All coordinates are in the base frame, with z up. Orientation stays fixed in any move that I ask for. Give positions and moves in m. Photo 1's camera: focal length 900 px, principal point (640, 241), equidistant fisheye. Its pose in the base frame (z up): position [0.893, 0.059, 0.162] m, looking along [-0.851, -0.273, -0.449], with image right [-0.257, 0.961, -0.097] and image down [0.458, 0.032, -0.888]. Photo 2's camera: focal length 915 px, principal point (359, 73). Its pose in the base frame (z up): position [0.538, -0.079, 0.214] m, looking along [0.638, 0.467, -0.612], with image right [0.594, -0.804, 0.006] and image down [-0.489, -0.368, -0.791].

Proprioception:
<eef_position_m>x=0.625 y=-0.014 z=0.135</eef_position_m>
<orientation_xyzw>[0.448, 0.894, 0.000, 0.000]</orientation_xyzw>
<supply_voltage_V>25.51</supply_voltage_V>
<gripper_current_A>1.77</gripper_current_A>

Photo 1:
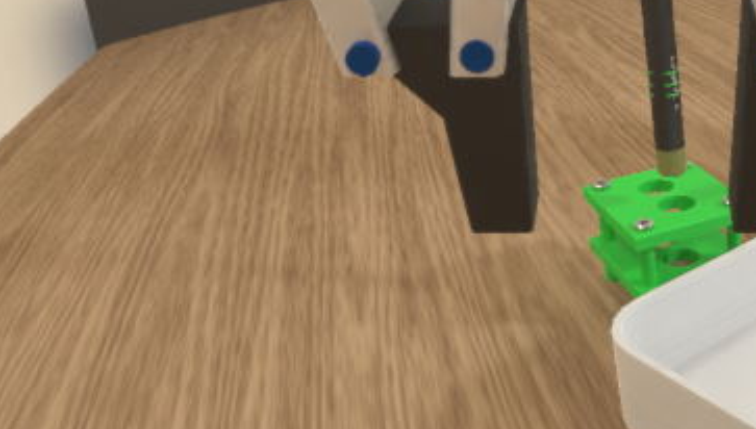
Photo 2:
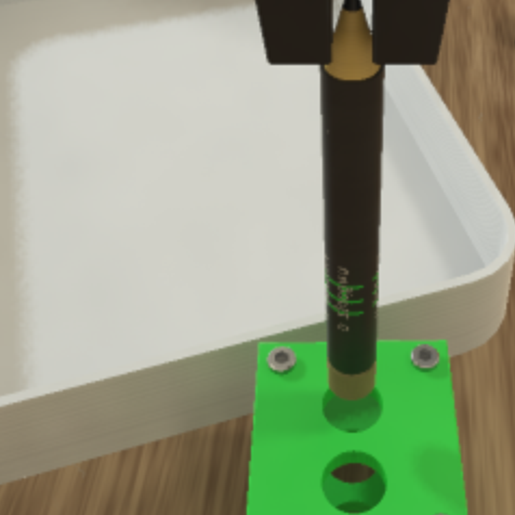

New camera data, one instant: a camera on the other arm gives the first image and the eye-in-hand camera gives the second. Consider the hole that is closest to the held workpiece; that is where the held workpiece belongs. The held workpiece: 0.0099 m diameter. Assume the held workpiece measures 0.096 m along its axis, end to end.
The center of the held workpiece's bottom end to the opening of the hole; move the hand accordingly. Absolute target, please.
x=0.626 y=-0.013 z=0.124
